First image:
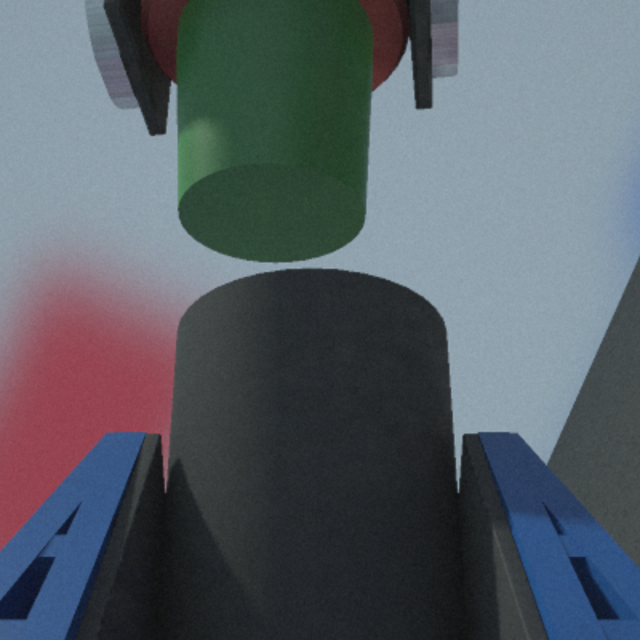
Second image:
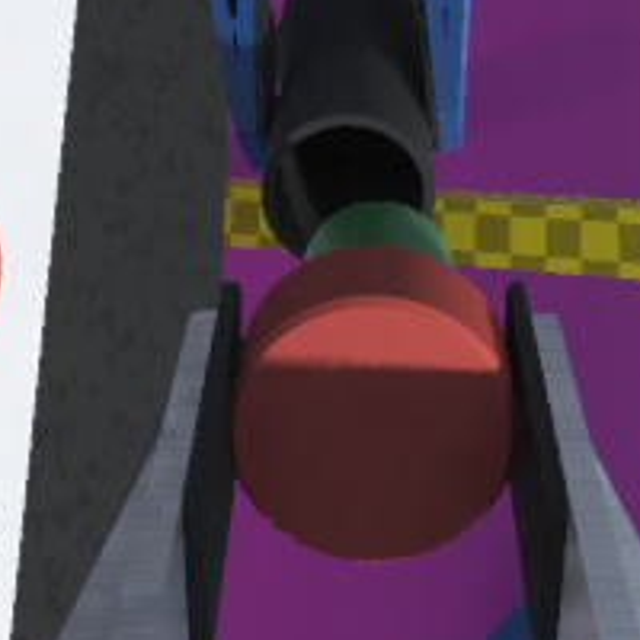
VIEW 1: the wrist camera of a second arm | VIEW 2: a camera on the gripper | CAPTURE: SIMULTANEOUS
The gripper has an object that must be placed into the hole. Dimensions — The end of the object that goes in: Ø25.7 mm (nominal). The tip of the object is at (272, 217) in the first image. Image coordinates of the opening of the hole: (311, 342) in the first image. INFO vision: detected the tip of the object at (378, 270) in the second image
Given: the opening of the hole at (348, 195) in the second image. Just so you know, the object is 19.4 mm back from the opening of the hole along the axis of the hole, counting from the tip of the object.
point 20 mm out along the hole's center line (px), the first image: (311, 198)
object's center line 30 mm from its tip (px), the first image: (276, 23)
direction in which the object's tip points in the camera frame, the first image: [0.00, 0.94, -0.35]
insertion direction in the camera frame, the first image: [0.00, 0.90, -0.43]
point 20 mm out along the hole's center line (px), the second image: (344, 258)
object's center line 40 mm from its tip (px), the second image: (372, 423)
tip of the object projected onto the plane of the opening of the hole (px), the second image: (378, 208)
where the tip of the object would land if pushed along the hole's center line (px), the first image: (269, 355)

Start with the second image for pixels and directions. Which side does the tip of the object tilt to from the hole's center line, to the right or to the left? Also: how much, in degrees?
right, 1°

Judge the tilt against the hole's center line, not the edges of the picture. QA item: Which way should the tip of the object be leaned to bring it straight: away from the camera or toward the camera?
The tip should be leaned 5° toward the camera.

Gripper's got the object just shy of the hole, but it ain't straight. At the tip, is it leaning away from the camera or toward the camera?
Away

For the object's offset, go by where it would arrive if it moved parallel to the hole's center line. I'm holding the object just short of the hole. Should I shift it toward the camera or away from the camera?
I should shift it toward the camera.

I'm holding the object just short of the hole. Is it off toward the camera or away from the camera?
It's off away from the camera.
